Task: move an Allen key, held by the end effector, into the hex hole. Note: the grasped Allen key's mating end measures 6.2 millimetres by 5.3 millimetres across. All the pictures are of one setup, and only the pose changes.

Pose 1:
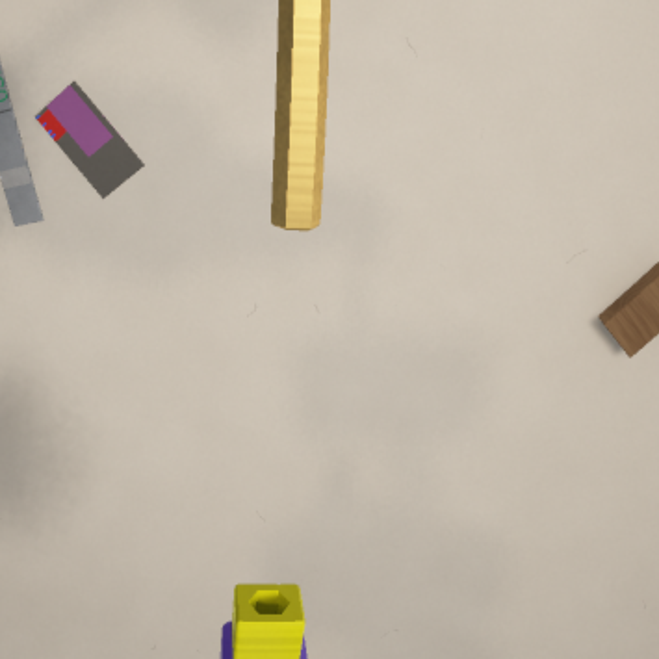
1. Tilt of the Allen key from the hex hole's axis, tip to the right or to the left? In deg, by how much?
0 degrees

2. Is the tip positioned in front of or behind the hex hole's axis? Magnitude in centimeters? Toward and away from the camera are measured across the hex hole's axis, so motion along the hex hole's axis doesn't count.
Behind, 0.4 cm

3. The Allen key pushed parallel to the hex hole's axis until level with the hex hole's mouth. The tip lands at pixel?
(266, 586)

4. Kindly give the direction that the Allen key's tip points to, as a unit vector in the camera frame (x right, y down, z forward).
[-0.01, 0.94, 0.34]

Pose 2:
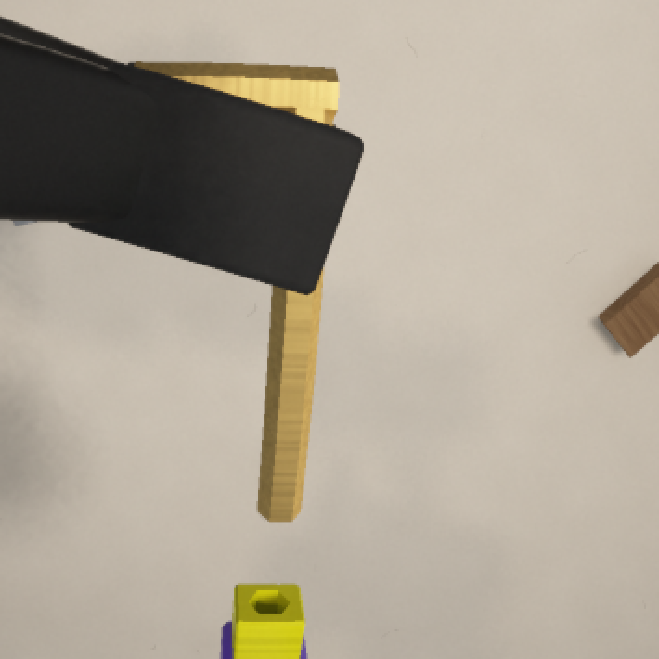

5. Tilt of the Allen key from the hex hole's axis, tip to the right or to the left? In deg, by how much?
0 degrees

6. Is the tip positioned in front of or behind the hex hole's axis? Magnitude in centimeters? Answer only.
0.0 cm

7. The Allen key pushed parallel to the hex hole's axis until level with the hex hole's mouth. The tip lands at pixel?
(269, 602)

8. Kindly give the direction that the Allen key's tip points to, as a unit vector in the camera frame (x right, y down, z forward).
[-0.01, 0.94, 0.34]

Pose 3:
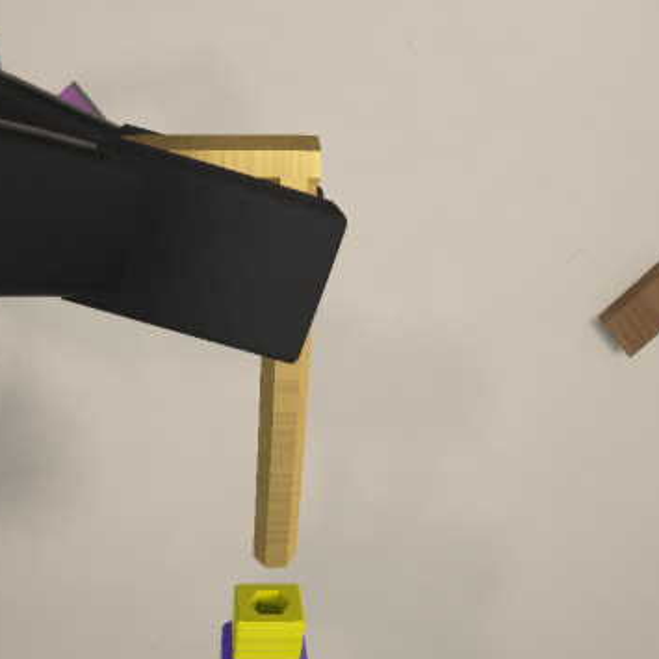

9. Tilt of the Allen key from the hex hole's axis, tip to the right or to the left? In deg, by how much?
Right, 2 degrees

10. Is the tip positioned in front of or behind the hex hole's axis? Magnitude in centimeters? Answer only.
0.0 cm

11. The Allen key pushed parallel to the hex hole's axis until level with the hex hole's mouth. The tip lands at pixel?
(269, 602)

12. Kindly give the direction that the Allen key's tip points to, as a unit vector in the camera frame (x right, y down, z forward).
[0.01, 0.94, 0.33]
